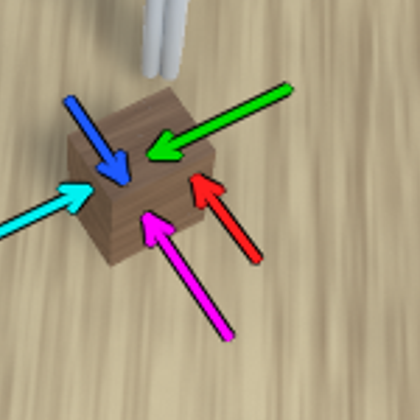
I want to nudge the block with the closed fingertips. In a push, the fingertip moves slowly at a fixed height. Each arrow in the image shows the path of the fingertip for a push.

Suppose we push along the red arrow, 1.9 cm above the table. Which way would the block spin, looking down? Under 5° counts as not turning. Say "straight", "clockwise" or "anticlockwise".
anticlockwise
